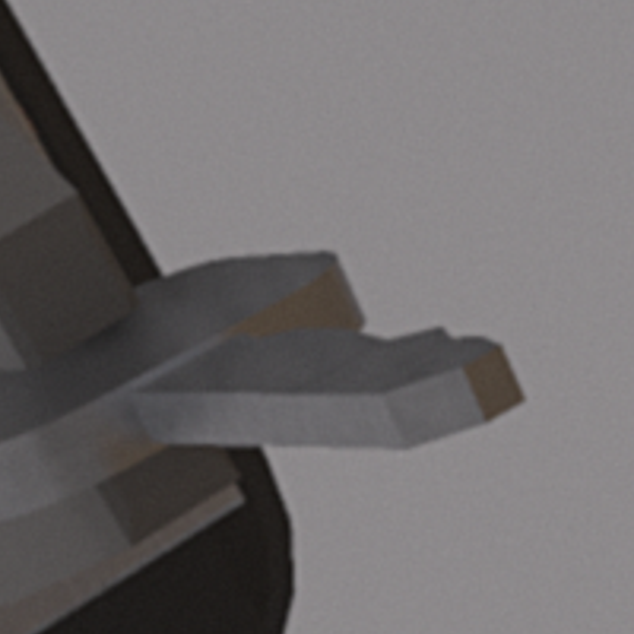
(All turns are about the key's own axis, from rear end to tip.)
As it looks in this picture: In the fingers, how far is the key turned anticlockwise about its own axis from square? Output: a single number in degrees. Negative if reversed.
-5

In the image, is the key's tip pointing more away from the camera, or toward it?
toward

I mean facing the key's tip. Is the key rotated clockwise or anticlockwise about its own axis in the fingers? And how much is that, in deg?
clockwise, 5°
